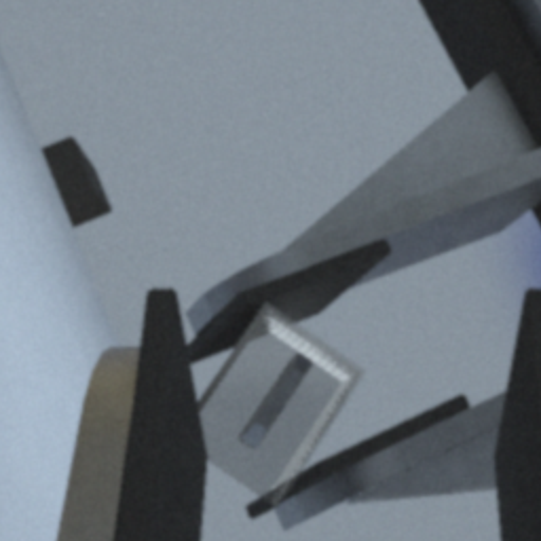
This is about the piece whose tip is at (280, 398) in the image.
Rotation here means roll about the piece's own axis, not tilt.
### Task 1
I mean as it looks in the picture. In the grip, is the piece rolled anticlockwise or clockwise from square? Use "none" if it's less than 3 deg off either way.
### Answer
anticlockwise
